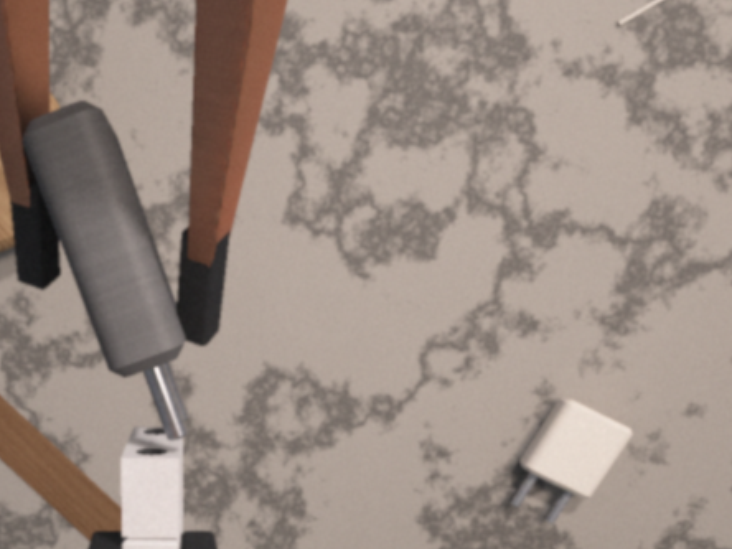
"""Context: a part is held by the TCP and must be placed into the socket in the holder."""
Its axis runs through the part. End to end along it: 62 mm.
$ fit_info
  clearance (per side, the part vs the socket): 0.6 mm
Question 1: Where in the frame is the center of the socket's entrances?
(154, 441)
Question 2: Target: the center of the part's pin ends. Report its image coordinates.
(179, 429)
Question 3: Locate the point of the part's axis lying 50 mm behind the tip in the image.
(93, 191)
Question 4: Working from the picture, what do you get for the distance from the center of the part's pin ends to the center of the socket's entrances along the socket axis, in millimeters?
2.9 mm
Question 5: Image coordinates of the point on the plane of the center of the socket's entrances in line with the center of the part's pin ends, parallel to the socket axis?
(179, 443)
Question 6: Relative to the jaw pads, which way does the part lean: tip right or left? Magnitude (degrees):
Right, 35°
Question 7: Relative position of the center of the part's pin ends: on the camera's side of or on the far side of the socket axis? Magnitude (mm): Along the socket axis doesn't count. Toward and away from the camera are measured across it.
Camera's side, 1.8 mm
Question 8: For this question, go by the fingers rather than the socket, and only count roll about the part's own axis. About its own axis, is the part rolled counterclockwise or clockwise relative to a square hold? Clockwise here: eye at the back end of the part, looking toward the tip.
Counterclockwise
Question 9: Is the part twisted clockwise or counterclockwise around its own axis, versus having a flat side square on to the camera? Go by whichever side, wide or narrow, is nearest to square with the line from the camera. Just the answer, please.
Clockwise
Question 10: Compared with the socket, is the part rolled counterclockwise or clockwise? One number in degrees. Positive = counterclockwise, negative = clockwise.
1
